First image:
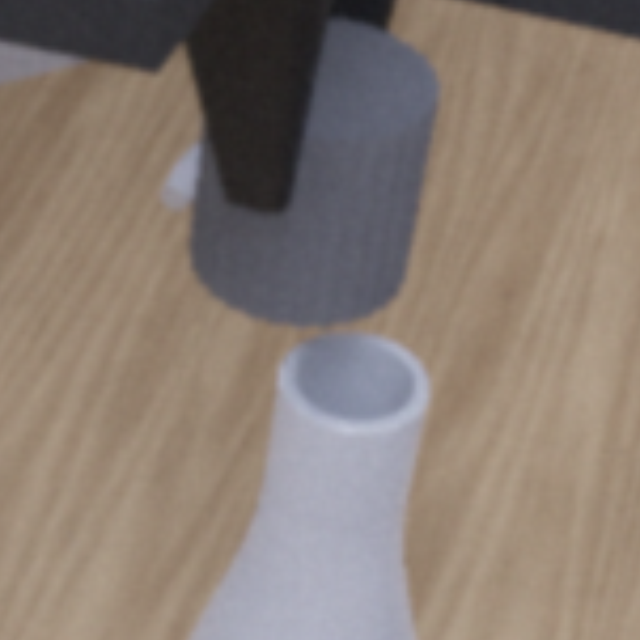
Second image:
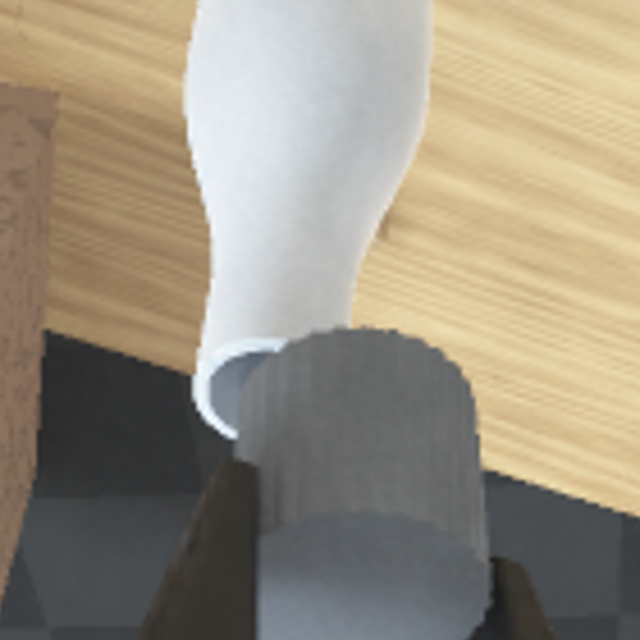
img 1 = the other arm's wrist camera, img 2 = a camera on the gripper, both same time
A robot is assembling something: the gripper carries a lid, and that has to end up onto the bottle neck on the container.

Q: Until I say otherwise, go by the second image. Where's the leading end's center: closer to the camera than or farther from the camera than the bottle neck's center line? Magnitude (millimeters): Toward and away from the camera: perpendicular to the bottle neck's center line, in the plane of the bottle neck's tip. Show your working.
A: The second image: leading end at [357, 413], bottle neck at [269, 396]
The first image: leading end at [297, 261], bottle neck at [354, 379]
Let g be the gap along the axis, d the offset away from the second image's camera, and s the offset to the right in the second image
s ≈ 8.0 mm
In the second image it looks 0.6 mm out along the axis: 0.7 g + 0.71 d - 0.03 s = 0.6
In the first image it looks -7.3 mm across the axis (right is positive): 0.99 d - 0.15 s = -7.3
Solving: g = 7.4 mm, d = -6.2 mm
So: closer, 6.2 mm

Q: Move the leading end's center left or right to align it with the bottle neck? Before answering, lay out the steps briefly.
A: Leading end at [357, 413], bottle neck at [269, 396]
Gap along the axis ≈ 7.4 mm
Pushed straight on, it lands at [360, 356]
Its miss has a component of 87.1 px right
Scale that way ≈ 10.84 px/mm
Offset = 87.1 / 10.84 = 8.0 mm
So: left

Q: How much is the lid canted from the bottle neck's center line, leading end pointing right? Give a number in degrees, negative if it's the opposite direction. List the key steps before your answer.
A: Leading end at [357, 413]
20 mm back along its center line: [359, 595]
If it were straight, that would be at [345, 593]
The difference has a component of 14.1 px right
At about 12.73 px/mm, that's 14.1 / 12.73 = 1.1 mm
Its rear end leans asin(1.1 / 20) = 3° that way, so its leading end points left
So: -3
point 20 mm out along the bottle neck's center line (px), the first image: [384, 212]
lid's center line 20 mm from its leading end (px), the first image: [323, 78]
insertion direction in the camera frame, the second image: [0.04, -0.66, 0.75]
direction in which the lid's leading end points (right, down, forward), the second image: [-0.01, -0.67, 0.74]
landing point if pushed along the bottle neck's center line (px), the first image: [288, 320]
